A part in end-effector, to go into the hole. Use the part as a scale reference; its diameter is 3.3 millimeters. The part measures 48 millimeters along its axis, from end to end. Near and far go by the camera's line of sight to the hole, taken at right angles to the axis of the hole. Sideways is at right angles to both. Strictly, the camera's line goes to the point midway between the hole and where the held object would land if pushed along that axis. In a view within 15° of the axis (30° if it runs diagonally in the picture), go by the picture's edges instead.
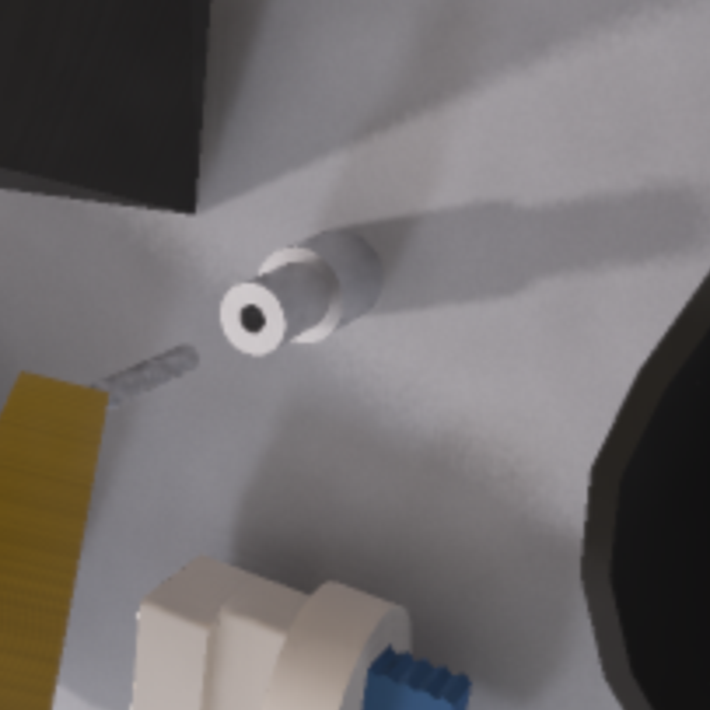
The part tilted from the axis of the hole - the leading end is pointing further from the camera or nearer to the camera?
further
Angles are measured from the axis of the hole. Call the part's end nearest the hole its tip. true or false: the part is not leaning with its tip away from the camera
false
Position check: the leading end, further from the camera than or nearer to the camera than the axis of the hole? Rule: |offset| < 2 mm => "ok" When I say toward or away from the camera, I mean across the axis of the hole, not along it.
nearer
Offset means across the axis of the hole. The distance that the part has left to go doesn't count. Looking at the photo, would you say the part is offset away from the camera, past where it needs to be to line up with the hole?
No
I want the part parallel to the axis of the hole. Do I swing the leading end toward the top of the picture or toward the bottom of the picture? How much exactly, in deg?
up, 1°
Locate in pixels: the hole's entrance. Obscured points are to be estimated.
x=252, y=319
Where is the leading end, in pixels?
x=188, y=357
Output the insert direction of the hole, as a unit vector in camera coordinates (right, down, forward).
[0.47, -0.27, 0.84]
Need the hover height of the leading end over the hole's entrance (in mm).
22.9 mm
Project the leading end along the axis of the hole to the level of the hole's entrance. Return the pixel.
x=283, y=308
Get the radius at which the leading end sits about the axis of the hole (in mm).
5.2 mm
